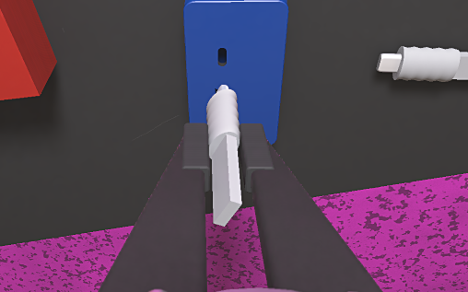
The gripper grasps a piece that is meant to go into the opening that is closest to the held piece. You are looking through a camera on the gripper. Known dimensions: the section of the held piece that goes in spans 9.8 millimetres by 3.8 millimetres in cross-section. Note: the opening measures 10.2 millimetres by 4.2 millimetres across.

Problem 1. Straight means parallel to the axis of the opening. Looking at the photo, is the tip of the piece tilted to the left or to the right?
To the left.

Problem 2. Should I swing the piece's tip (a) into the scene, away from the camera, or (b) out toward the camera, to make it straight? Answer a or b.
a

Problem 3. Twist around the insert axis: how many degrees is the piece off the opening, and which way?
26°, clockwise

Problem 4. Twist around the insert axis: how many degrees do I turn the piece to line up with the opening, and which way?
26°, counterclockwise

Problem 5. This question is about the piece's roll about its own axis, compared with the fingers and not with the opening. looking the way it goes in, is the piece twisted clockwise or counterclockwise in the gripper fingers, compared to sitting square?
clockwise

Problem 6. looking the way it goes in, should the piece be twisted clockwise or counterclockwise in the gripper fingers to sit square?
counterclockwise
